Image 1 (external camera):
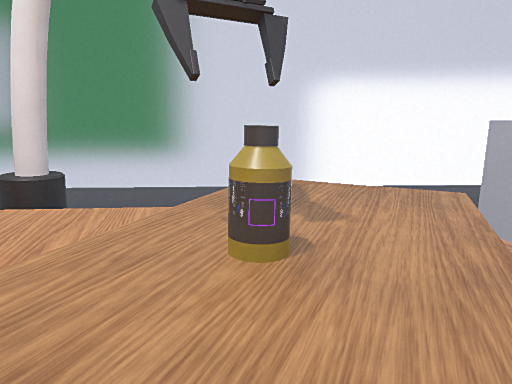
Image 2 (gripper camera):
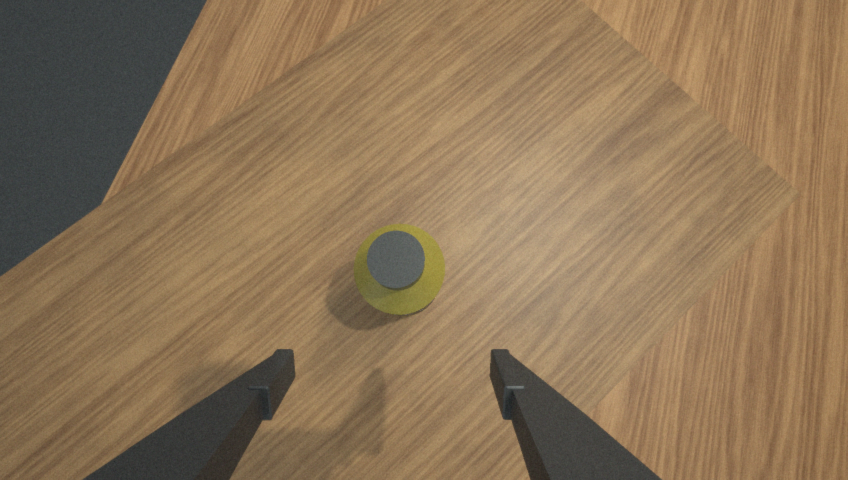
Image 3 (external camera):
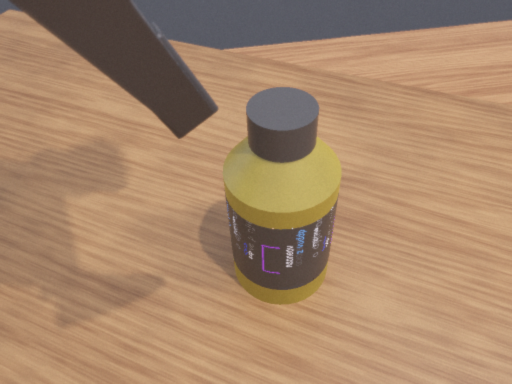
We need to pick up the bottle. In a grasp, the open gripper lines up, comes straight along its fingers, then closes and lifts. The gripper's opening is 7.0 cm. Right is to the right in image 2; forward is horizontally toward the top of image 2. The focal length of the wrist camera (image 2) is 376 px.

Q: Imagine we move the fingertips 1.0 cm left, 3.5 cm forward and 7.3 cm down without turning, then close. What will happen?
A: It's held firmly, and lifts cleanly.
